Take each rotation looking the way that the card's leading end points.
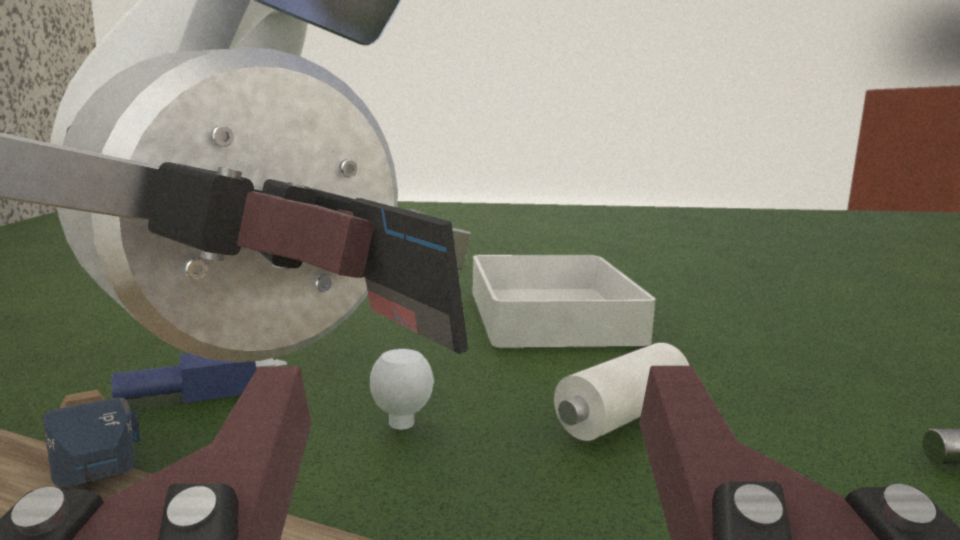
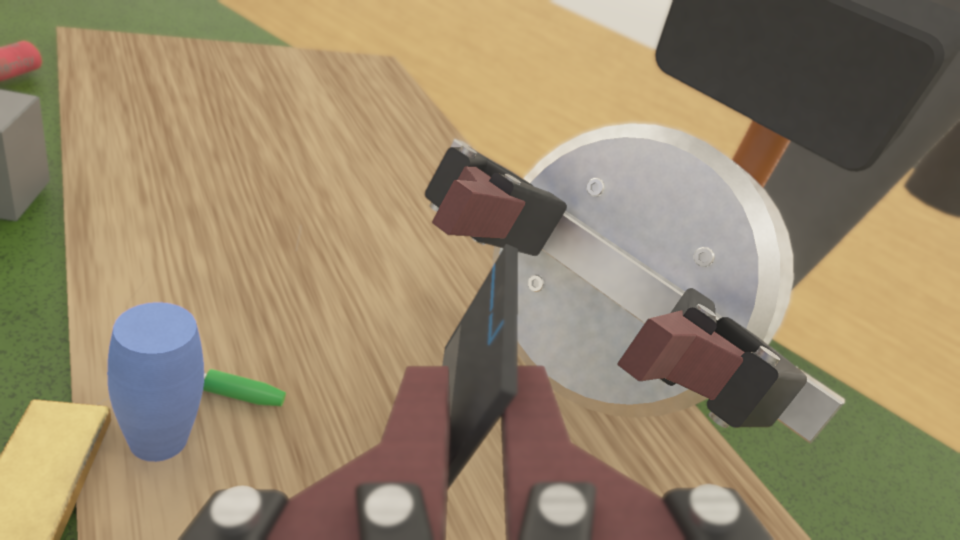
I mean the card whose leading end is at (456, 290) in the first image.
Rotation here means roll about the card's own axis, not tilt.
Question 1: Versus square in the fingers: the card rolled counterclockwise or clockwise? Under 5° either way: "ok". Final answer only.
Clockwise

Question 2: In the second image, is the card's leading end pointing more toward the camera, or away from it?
Away

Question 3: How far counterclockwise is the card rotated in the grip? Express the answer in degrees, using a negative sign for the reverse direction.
-25
